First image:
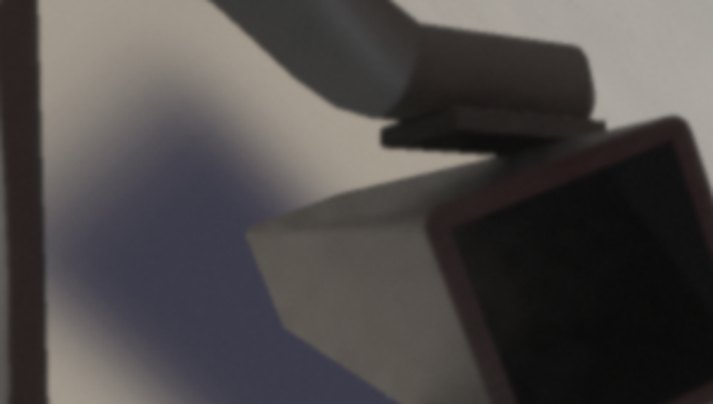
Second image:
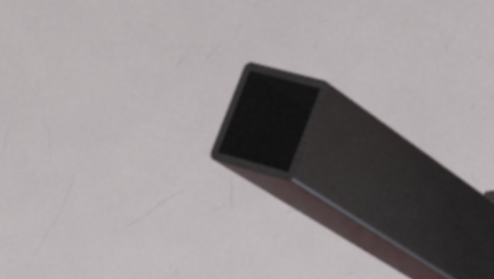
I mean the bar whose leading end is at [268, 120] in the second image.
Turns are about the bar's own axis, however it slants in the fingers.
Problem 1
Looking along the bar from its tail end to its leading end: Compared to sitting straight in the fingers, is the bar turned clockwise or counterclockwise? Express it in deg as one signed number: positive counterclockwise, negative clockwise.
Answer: 21
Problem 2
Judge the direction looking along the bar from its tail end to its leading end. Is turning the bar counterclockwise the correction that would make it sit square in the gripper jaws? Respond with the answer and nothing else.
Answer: No
